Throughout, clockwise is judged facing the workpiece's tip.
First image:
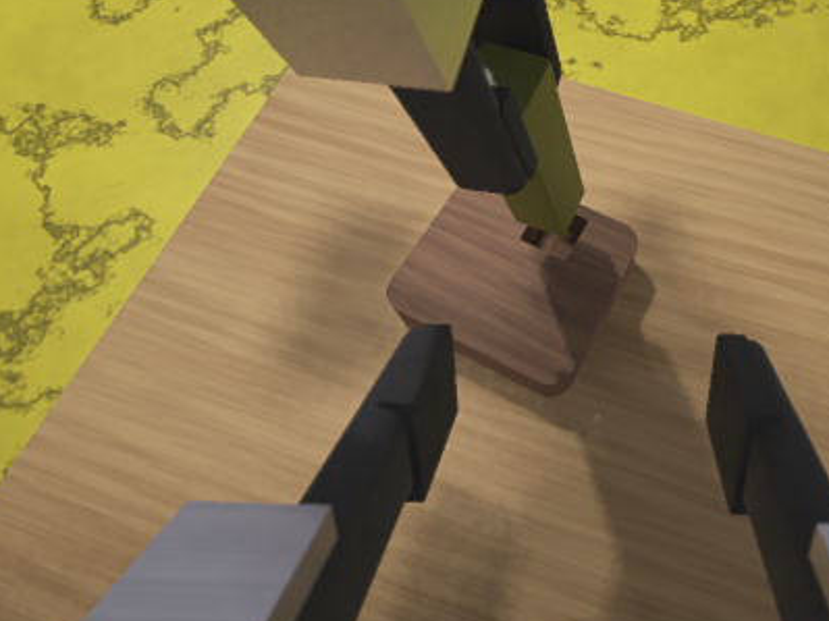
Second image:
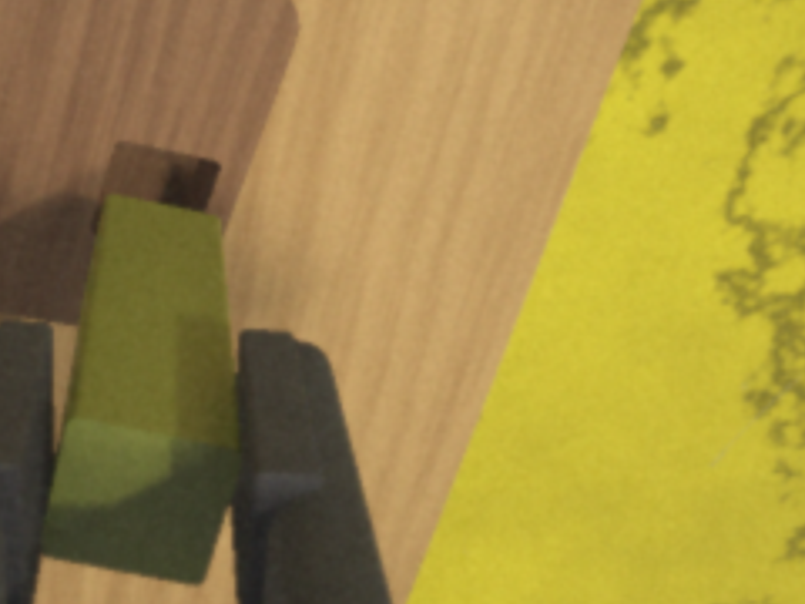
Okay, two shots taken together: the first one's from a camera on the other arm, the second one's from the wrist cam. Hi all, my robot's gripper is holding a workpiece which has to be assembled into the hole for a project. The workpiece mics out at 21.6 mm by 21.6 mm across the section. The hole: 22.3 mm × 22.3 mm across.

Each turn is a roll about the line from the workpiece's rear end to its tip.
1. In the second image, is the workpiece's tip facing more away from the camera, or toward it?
Away
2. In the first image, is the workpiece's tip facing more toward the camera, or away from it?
Away
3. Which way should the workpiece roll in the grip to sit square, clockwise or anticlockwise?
Clockwise
